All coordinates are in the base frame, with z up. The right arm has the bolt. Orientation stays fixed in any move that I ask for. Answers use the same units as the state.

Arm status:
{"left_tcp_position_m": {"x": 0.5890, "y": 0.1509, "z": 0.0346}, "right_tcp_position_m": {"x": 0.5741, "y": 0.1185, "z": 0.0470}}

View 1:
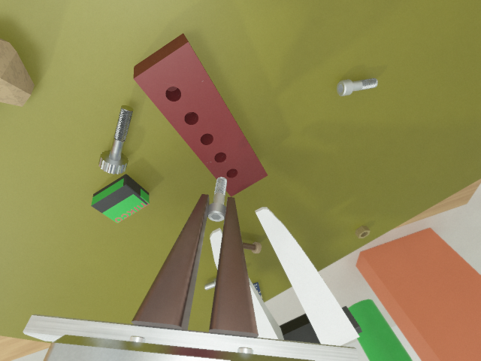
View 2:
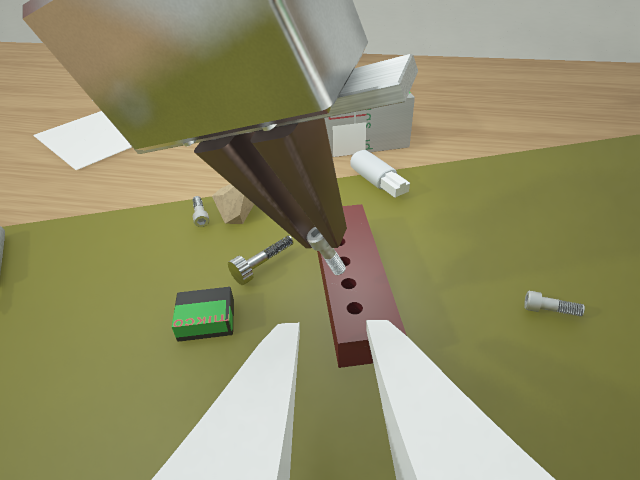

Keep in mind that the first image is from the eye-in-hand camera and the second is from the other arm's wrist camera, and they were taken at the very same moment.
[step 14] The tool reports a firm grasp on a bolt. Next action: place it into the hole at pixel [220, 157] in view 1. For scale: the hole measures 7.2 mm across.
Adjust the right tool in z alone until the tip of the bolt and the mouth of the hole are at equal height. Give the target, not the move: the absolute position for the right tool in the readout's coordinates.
{"x": 0.5741, "y": 0.1185, "z": 0.0336}
